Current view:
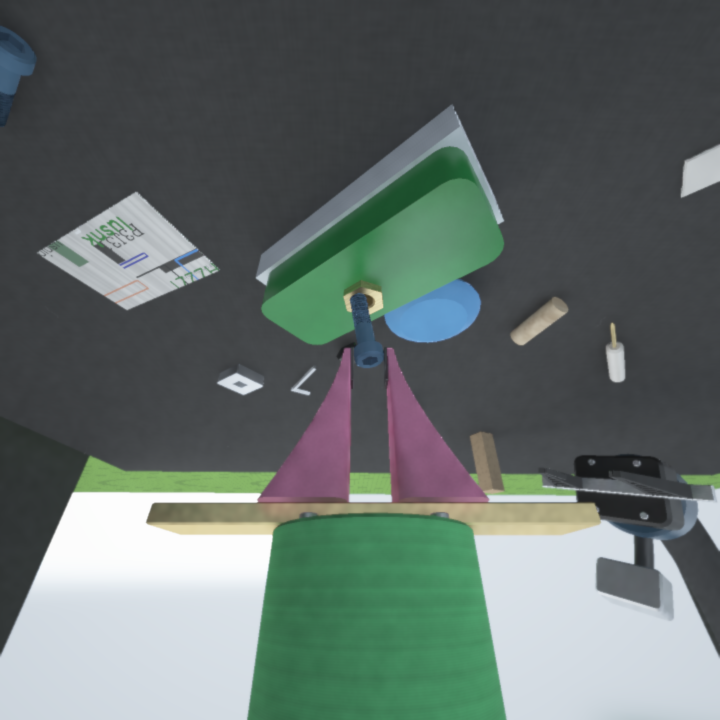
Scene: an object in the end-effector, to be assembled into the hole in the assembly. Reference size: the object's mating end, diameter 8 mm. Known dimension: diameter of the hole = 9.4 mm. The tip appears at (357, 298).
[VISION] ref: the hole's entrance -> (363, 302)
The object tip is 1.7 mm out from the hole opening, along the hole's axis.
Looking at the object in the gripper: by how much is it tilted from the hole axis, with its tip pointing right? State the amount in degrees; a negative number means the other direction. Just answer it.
-8.6
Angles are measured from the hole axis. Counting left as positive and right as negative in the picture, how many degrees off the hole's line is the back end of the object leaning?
-8.6°
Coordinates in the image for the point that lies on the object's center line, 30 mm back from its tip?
(368, 351)
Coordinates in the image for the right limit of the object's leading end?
(365, 297)
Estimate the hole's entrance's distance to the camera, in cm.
16.1 cm
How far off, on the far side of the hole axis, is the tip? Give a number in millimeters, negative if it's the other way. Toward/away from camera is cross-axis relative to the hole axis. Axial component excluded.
-4.2
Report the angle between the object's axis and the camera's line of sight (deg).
47.4 deg
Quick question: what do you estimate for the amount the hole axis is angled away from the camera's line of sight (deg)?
47.3 deg
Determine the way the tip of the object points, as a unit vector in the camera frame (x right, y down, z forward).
[-0.15, -0.83, 0.53]
